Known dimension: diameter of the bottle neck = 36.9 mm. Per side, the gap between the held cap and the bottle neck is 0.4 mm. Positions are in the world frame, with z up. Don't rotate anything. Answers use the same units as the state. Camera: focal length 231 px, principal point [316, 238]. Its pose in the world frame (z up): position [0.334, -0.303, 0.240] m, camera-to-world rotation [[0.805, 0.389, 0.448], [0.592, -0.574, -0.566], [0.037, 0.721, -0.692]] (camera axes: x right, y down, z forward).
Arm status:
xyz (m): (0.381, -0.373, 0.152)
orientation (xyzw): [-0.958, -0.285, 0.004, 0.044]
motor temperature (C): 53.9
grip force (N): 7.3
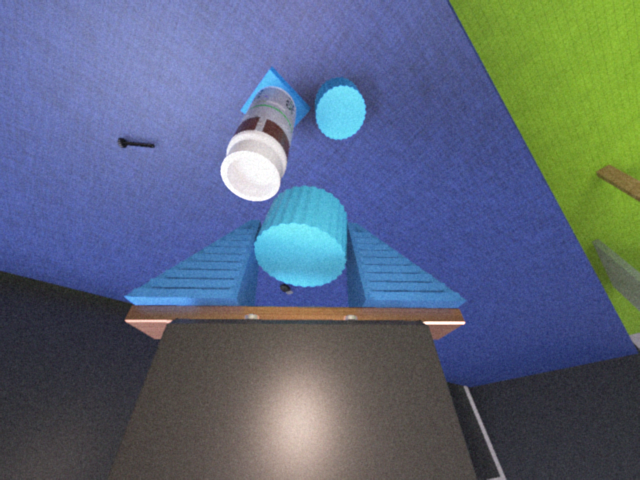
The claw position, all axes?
(0.381, -0.373, 0.152)
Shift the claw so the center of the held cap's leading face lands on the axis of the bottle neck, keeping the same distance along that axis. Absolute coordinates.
(0.349, -0.394, 0.150)
